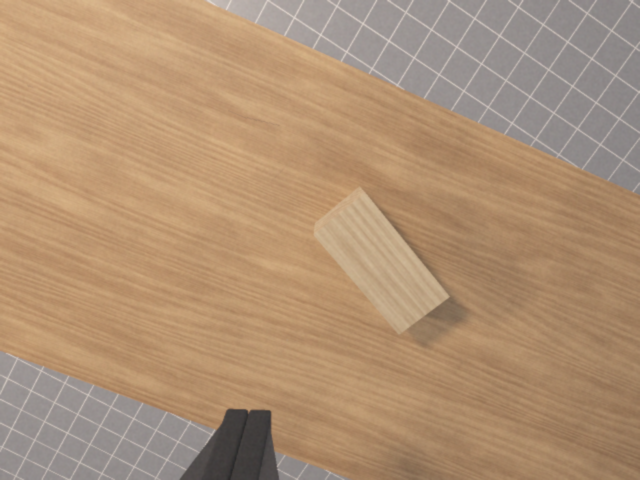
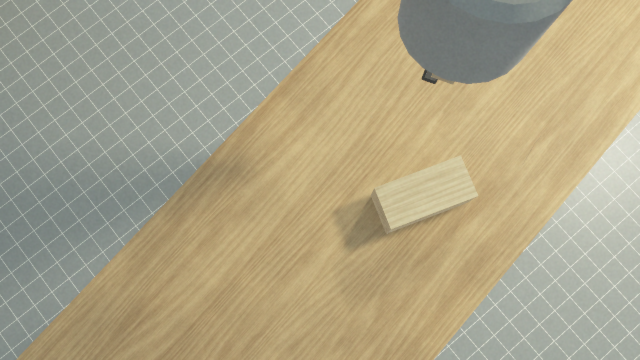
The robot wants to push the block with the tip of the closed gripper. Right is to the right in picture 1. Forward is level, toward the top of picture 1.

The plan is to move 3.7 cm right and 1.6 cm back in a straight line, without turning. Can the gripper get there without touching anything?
Yes.
